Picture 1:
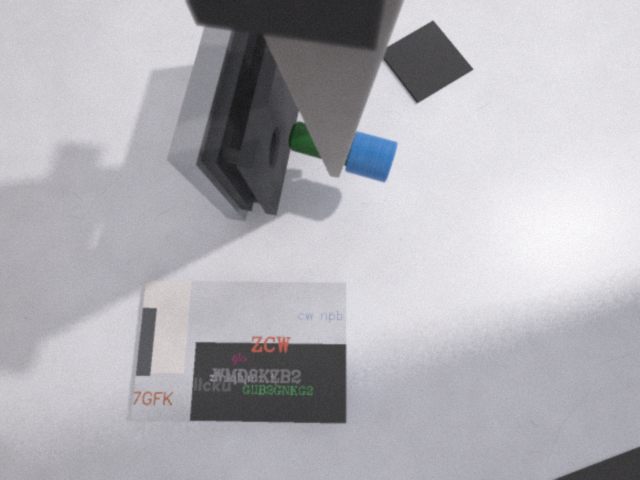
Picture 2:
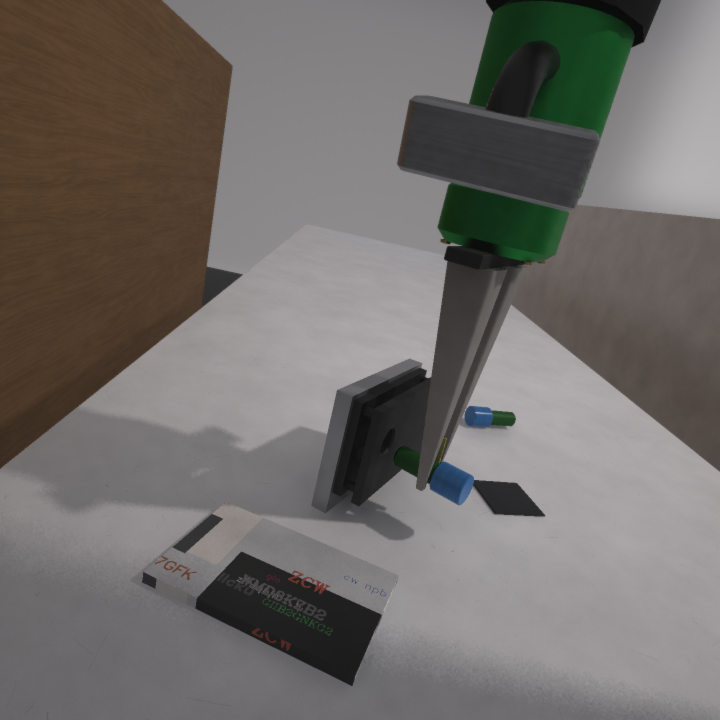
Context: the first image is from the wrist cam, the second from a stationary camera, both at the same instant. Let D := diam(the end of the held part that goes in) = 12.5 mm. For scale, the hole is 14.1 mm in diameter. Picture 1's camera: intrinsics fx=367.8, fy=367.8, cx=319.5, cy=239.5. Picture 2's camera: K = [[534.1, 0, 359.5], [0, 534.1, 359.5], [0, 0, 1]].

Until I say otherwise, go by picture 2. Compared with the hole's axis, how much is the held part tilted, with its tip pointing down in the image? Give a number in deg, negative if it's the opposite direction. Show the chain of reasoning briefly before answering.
Tip at (398, 454)
30 mm back along its center line: (444, 479)
If it were straight, that would be at (446, 476)
The difference has a component of 3.1 px down in the image
At about 1.87 px/mm, that's 3.1 / 1.87 = 1.7 mm
Its tail end leans asin(1.7 / 30) = 3° that way, so its tip points up in the image
Final answer: -3

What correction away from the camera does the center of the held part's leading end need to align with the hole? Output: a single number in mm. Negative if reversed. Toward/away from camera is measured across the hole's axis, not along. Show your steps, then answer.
Picture 2: tip at (398, 454), hole at (388, 441)
Picture 1: tip at (291, 135), hole at (274, 148)
Let g be the gap along the axis, d the offset away from picture 2's camera, and s the offset downward in picture 2
s ≈ 3.9 mm
In picture 2 it looks 8.0 mm out along the axis: 0.95 g + 0.3 d = 8.0
In picture 1 it looks -6.6 mm across the axis (down is positive): -0.62 d + 0.78 s = -6.6
Solving: g = 3.5 mm, d = 15.6 mm
Final answer: -15.6

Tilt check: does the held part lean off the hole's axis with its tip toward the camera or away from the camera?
away

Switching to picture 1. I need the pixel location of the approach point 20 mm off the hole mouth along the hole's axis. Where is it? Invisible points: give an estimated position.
(325, 156)

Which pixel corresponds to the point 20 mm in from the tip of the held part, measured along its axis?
(337, 147)

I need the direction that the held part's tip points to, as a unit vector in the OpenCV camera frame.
[-0.95, -0.29, 0.08]

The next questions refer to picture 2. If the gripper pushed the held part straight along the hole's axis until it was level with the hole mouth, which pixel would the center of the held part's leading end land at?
(392, 451)

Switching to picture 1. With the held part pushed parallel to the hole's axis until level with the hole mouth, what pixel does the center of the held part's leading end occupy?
(283, 133)

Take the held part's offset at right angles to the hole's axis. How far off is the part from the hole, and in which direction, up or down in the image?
6.3 mm up

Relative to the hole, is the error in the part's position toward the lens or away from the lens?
Away from the lens
